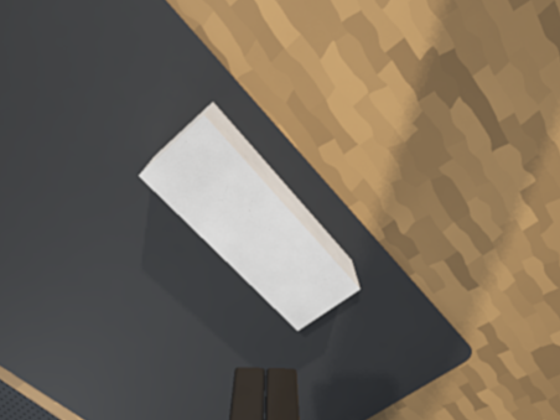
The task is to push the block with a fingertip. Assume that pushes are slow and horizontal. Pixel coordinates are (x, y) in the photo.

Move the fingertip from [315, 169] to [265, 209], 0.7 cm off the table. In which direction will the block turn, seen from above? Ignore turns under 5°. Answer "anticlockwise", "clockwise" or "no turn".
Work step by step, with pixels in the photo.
In the photo, it goes mostly left.
The center of mass is at [257, 223]. Projected to the push's height, it's at [258, 216].
The push's line passes through the center of mass.
Pushing left, through the center of mass, slides it with almost no turn.
Answer: no turn
